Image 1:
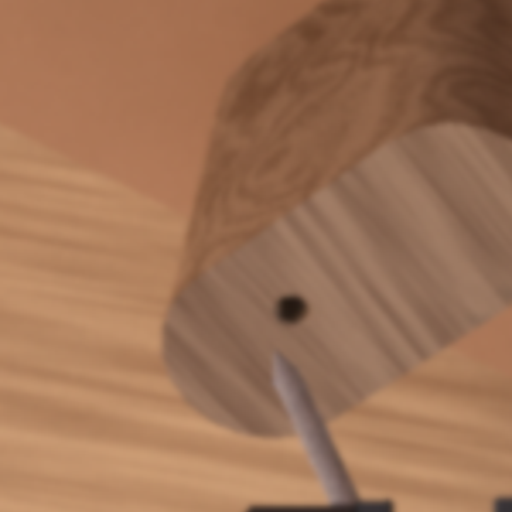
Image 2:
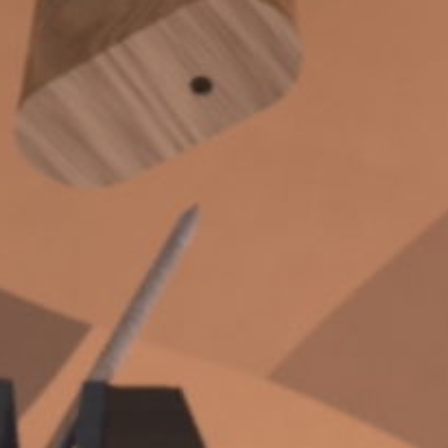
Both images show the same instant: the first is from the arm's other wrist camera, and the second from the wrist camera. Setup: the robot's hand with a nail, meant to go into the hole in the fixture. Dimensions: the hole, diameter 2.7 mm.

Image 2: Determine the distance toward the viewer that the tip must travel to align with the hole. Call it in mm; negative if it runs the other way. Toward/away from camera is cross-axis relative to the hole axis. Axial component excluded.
5
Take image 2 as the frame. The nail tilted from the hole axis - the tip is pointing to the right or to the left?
right
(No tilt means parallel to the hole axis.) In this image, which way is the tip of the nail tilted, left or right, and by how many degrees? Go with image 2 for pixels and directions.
Right, 20 degrees
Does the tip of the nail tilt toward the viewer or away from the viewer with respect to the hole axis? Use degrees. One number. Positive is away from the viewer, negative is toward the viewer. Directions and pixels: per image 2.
6
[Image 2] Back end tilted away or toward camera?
toward
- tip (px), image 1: (275, 351)
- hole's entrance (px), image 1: (292, 311)
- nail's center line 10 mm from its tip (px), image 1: (312, 429)
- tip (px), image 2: (198, 204)
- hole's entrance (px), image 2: (200, 86)
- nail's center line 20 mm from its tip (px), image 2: (131, 321)
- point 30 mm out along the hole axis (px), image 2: (204, 272)
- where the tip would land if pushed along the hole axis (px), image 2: (196, 120)
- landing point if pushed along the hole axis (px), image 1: (290, 256)
